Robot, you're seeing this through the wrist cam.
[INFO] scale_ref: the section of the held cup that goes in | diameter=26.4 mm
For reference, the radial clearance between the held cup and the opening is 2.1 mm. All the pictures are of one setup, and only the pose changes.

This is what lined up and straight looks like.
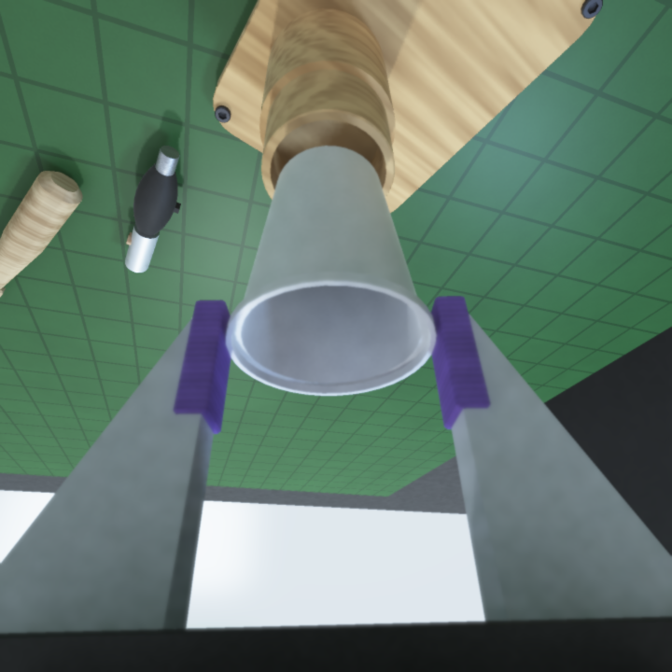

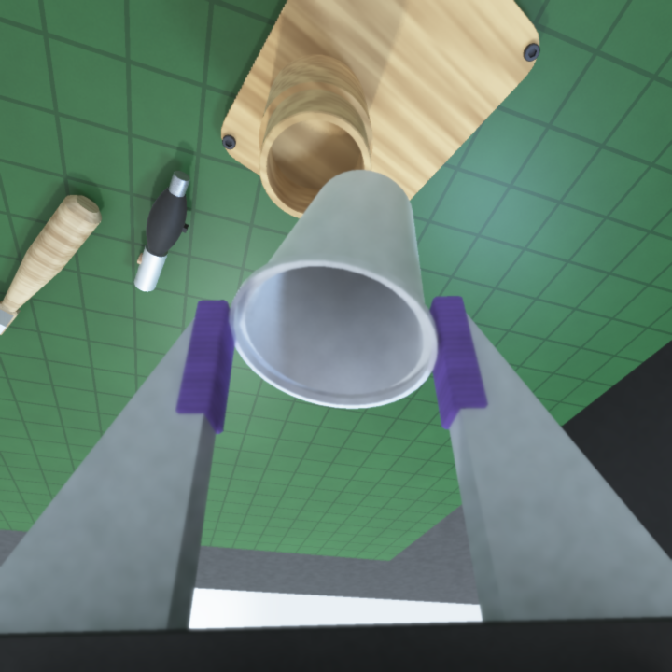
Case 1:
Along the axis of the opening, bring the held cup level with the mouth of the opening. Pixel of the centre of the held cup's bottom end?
(356, 170)
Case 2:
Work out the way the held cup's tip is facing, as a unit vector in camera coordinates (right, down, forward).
[0.17, -0.71, 0.68]

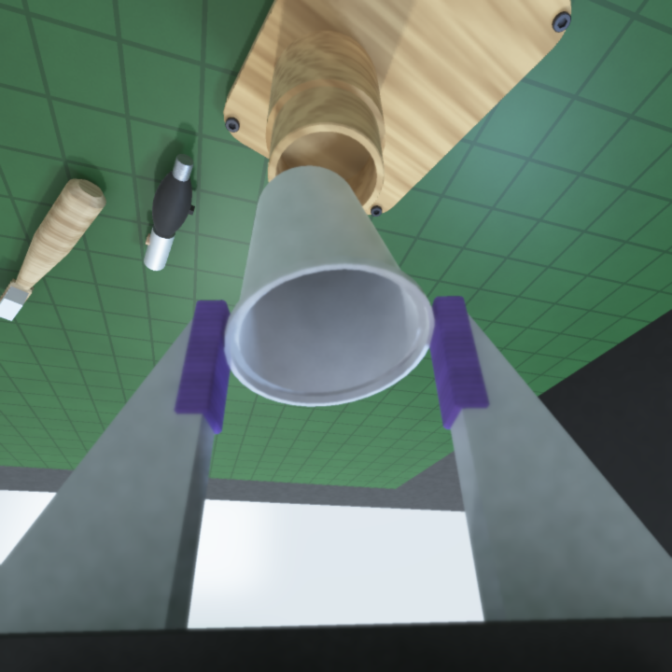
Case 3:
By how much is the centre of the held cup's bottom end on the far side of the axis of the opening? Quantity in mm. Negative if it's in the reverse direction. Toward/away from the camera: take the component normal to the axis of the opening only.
-4.6
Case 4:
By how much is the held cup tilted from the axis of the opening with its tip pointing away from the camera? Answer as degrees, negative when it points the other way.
8.4
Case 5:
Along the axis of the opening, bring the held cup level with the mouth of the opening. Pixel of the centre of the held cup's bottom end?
(308, 165)
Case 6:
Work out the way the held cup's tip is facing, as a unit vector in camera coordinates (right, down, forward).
[-0.14, -0.73, 0.67]

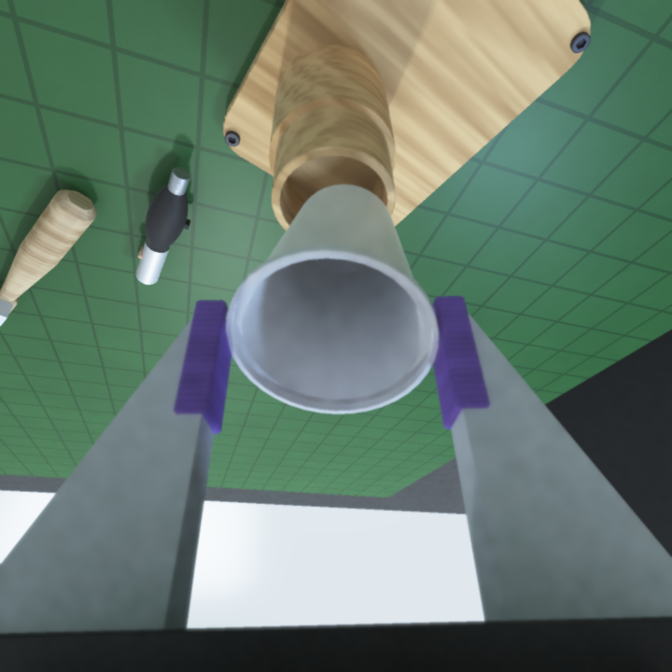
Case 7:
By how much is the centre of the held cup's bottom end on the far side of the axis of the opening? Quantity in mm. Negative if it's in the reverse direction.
1.3
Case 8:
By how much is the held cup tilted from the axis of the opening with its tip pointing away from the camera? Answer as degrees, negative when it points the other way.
16.2
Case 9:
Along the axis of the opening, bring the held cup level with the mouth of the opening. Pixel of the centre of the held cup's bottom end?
(343, 207)
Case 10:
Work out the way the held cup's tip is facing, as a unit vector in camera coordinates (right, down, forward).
[0.07, -0.64, 0.77]
